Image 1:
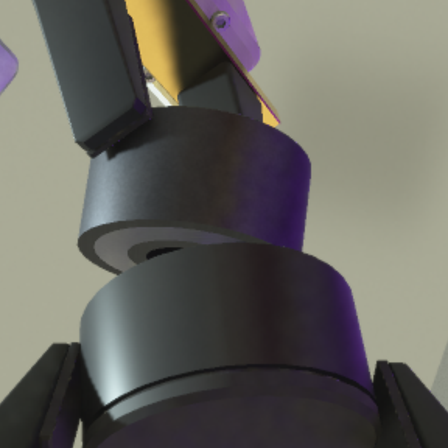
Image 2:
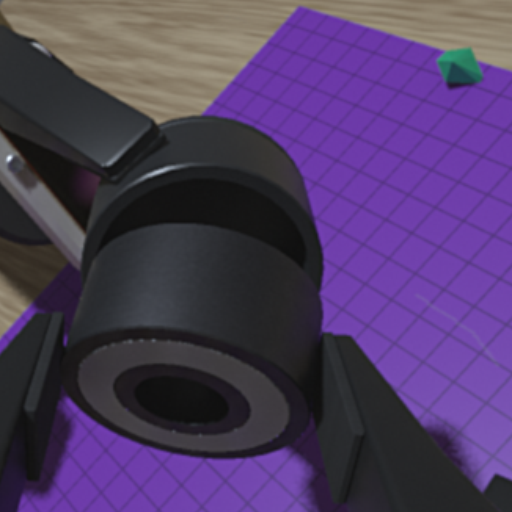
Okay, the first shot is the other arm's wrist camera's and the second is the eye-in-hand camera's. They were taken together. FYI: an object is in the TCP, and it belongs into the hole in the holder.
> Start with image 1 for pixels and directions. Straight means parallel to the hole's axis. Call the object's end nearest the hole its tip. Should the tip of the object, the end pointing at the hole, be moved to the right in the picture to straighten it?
Yes

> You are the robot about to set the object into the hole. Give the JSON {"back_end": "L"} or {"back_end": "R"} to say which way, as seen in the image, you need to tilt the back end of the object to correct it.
{"back_end": "L"}

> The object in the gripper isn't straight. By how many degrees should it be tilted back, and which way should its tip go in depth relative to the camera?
18°, tip toward the camera

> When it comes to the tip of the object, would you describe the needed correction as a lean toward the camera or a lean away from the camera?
Toward

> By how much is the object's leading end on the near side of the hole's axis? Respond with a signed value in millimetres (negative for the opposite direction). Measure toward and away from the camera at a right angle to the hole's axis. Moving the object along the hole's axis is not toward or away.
-1.9

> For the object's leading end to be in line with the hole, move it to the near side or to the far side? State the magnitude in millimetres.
Near side, 1.9 mm
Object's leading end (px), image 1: [187, 262]
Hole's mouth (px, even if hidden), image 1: [216, 326]
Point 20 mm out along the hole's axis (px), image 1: [205, 236]
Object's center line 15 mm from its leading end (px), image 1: [198, 186]
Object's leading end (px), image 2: [202, 305]
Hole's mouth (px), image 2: [200, 278]
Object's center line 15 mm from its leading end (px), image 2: [186, 376]
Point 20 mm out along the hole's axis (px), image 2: [201, 338]
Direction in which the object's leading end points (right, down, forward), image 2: [0.22, -0.84, 0.50]
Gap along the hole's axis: 16.1 mm
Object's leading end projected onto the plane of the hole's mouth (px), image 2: [202, 260]
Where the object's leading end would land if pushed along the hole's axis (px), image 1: [195, 334]

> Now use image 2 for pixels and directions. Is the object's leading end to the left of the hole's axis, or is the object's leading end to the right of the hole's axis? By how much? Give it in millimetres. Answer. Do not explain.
Right, 0.3 mm

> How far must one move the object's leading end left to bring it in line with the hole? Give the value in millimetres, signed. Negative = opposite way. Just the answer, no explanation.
0.3
